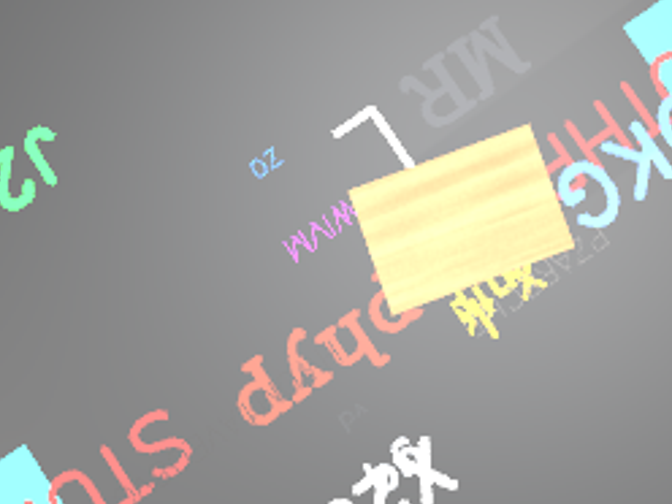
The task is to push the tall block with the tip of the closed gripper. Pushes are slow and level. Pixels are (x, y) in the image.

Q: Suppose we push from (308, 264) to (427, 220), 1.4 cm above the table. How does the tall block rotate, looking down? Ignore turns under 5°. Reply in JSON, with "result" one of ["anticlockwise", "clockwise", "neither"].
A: {"result": "neither"}
